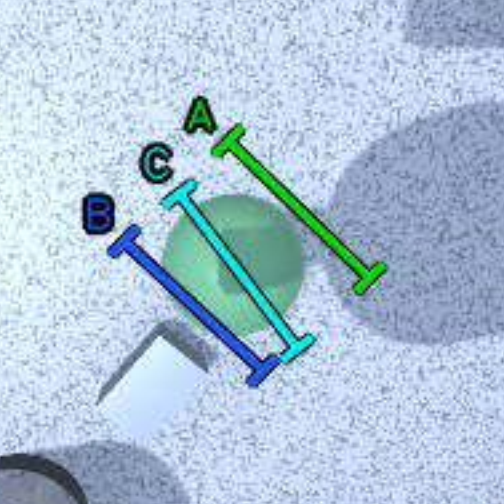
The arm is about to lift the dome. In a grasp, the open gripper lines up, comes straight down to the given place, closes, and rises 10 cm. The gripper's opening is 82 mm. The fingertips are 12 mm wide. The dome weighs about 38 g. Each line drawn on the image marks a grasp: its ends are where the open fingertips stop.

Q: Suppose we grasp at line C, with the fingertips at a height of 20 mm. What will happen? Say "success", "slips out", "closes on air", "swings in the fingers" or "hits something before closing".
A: slips out
